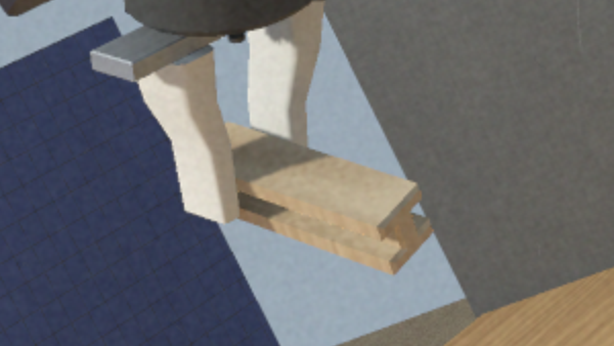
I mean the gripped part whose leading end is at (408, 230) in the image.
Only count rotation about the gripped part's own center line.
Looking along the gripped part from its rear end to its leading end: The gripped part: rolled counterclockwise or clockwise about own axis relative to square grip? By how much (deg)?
17° clockwise
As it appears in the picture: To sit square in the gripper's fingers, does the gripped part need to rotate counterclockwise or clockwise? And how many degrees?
17° clockwise
